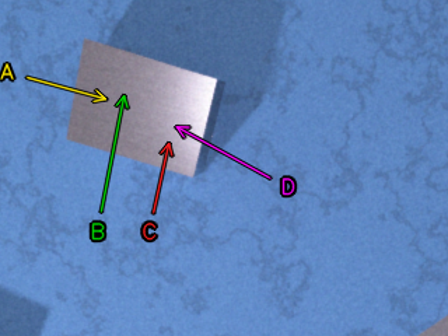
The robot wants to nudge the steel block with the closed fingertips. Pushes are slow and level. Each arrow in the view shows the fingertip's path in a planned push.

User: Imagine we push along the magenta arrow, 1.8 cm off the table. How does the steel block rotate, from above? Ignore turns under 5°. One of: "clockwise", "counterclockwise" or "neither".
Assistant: neither
